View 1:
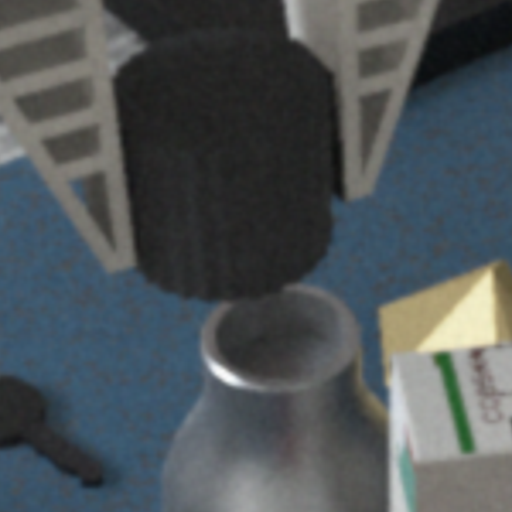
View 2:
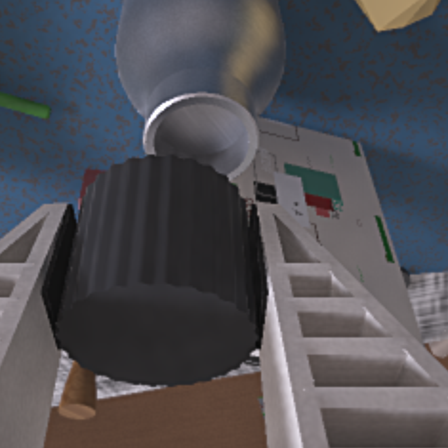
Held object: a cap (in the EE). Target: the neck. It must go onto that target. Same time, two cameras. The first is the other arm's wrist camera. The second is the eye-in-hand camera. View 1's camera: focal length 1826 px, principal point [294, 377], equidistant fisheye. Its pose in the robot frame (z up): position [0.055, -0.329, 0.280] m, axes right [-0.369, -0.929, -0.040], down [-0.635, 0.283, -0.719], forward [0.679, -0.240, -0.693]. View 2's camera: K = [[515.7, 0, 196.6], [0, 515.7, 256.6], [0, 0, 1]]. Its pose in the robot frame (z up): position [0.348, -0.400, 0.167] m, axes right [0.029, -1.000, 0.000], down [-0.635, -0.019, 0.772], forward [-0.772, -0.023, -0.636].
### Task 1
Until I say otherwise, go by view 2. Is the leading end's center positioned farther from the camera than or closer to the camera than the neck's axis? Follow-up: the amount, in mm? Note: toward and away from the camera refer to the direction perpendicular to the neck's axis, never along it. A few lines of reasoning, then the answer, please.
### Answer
View 2: leading end at [164, 219], neck at [201, 145]
View 1: leading end at [228, 233], neck at [280, 333]
Let g be the gap along the axis, d the offset away from view 2's camera, and s the offset to the right in view 2
s ≈ -7.6 mm
In view 2 it looks 14.7 mm out along the axis: 0.62 g + 0.78 d + 0.04 s = 14.7
In view 1 it looks 16.5 mm out along the axis: 0.74 g - 0.64 d + 0.21 s = 16.5
Solving: g = 24.4 mm, d = -0.1 mm
So: 0.1 mm closer
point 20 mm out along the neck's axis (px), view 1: [274, 242]
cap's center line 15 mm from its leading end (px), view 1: [222, 159]
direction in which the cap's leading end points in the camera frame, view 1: [0.04, 0.72, 0.69]
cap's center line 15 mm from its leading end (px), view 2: [161, 278]
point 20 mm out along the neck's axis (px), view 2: [201, 205]
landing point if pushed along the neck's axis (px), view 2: [168, 143]
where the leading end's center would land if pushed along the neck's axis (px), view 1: [237, 344]
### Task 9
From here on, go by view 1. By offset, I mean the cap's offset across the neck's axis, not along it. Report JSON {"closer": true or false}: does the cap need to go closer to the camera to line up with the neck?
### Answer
{"closer": false}
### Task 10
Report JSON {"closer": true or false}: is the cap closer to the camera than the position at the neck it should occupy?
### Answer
{"closer": true}
